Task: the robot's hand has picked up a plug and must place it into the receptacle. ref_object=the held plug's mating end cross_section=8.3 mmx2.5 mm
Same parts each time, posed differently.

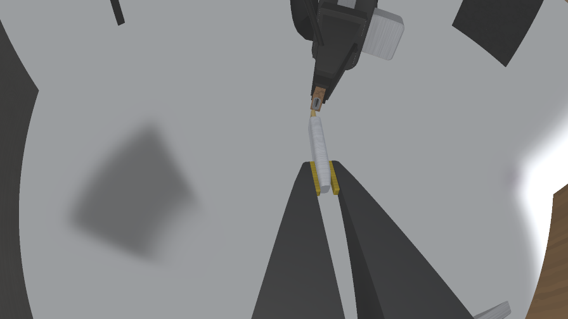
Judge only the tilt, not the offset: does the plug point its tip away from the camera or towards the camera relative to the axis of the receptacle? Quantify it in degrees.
away, 4 deg
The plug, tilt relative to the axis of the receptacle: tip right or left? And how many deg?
left, 21 deg
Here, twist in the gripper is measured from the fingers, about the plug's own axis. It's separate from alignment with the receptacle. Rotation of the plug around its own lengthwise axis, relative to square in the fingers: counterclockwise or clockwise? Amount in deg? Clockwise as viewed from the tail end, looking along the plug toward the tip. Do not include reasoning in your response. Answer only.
0 deg
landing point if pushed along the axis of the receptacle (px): [312, 113]
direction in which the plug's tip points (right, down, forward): [-0.05, -0.85, 0.53]

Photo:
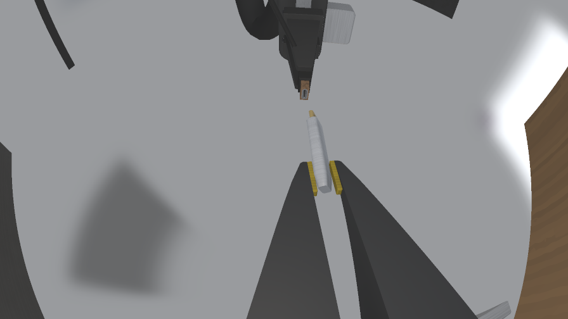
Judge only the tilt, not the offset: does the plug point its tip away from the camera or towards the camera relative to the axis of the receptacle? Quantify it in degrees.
away, 1 deg
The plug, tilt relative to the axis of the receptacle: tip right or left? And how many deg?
left, 5 deg
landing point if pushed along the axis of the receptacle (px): [311, 84]
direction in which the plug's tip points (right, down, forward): [-0.05, -0.85, 0.53]

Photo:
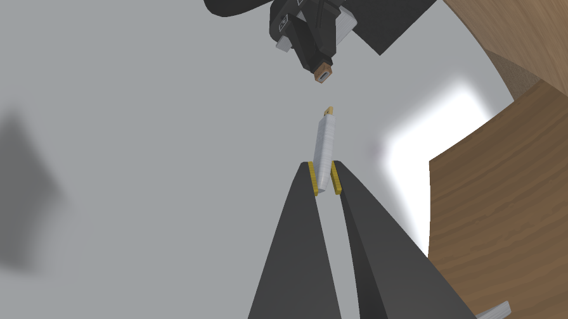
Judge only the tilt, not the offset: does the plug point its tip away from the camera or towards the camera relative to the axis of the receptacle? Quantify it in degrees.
towards, 3 deg
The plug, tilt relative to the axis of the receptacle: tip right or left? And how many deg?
right, 14 deg
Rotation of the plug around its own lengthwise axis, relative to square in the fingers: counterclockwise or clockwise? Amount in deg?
clockwise, 17 deg
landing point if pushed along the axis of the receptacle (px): [321, 76]
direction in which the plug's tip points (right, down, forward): [0.19, -0.91, 0.38]

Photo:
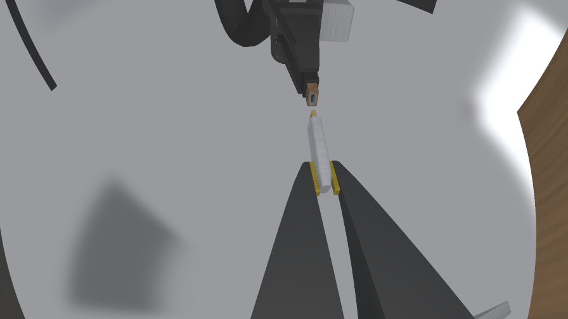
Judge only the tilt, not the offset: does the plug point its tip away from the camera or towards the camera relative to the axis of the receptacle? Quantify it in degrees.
0 deg
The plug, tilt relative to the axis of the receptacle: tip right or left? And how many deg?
0 deg
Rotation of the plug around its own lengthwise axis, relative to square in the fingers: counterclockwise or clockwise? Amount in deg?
clockwise, 6 deg
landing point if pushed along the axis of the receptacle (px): [311, 108]
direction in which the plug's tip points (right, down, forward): [-0.05, -0.85, 0.53]

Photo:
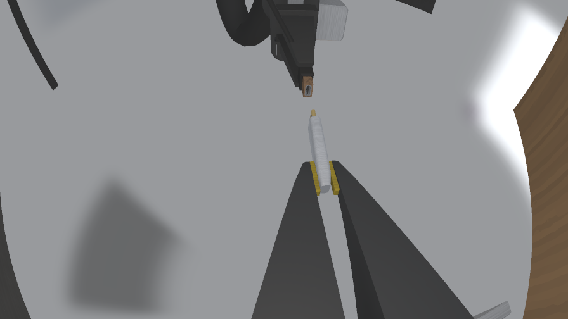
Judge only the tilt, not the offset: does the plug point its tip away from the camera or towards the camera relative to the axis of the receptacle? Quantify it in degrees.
0 deg
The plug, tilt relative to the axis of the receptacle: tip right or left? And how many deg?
0 deg
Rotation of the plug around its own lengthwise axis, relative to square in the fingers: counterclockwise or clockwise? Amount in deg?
0 deg
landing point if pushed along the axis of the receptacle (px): [308, 90]
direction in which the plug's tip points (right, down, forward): [-0.05, -0.85, 0.53]
